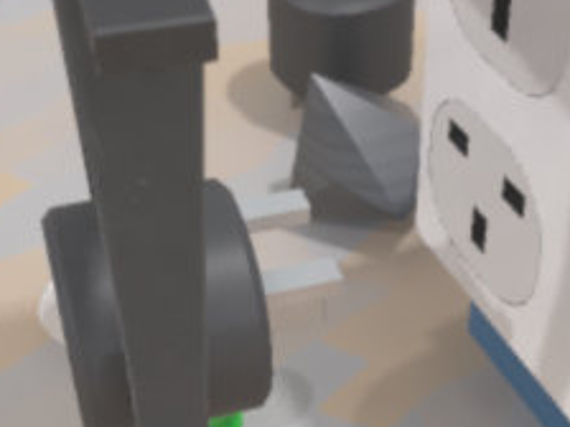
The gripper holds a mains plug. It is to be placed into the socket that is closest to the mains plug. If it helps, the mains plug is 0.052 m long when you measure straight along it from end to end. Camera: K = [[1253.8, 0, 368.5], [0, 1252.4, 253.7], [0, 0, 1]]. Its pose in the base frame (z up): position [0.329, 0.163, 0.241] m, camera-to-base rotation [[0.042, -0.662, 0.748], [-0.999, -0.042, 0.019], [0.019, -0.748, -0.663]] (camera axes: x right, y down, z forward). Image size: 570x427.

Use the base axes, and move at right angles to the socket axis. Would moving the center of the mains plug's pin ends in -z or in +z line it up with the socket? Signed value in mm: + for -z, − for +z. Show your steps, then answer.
Move down in the image ≈ -4.2 mm, along [-0.61, -0.34, -0.71]
Move away from the camera ≈ -2.6 mm, along [0.62, 0.35, -0.70]
z: -4.2 × -0.71 + -2.6 × -0.7 = 4.8 mm
Answer: -4.8
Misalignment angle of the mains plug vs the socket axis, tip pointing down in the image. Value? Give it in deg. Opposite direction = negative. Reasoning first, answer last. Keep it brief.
Tip at (322, 274)
50 mm back along its center line: (72, 326)
If it were straight, that would be at (81, 352)
The difference has a component of 27.6 px up in the image
At about 5.27 px/mm, that's 27.6 / 5.27 = 5.2 mm
Its rear end leans asin(5.2 / 50) = 6° that way, so its tip points down in the image
Answer: 6
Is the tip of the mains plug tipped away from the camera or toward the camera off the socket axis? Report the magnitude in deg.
Toward, 6°
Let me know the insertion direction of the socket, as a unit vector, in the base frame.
[0.49, -0.87, 0.00]
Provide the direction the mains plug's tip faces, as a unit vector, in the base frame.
[0.35, -0.93, 0.00]
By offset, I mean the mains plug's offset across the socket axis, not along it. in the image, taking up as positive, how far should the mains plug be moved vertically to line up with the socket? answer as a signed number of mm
+4.2 mm
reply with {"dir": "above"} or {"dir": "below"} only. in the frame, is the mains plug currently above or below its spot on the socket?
{"dir": "below"}
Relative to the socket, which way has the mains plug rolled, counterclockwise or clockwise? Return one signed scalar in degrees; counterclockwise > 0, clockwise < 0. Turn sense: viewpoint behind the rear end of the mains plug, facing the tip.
0
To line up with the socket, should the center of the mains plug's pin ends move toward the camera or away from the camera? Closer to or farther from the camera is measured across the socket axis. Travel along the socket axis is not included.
Toward
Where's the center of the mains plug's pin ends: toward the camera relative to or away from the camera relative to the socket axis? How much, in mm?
Away, 2.6 mm
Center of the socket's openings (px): (481, 202)
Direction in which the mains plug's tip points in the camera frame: [0.95, -0.19, 0.25]
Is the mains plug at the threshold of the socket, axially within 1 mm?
No
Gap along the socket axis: 37.4 mm
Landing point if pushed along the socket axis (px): (482, 223)
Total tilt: 8°
